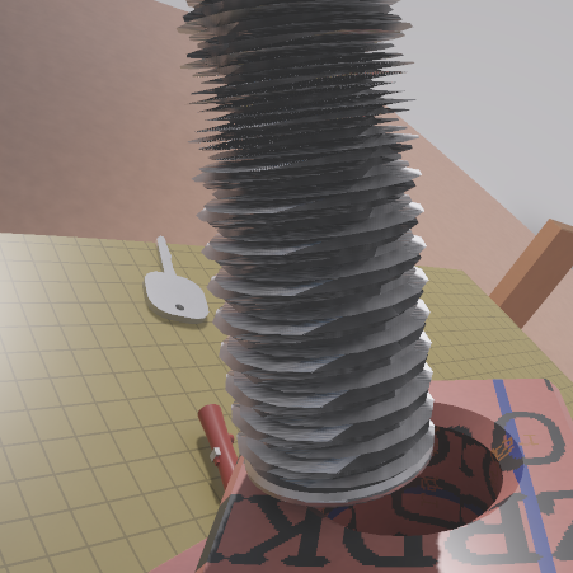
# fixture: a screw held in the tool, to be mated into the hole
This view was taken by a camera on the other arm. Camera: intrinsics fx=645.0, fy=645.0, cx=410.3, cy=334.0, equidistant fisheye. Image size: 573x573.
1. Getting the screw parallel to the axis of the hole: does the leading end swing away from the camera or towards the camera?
Away

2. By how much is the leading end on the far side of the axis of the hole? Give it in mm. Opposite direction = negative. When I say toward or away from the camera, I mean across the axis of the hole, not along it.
-1.0

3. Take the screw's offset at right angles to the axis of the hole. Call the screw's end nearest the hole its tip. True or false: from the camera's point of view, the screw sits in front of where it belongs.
True

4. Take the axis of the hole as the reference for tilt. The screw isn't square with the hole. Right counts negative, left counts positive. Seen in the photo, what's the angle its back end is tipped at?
3°

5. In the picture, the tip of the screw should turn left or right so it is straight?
left
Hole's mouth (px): [404, 458]
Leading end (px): [339, 454]
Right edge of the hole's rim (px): [502, 451]
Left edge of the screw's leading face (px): [252, 460]
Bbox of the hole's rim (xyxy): [304, 408, 504, 521]
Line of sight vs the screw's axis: 58°
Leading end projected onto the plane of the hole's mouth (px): [340, 466]
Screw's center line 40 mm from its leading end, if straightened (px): [315, 33]
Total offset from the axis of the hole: 6.7 mm
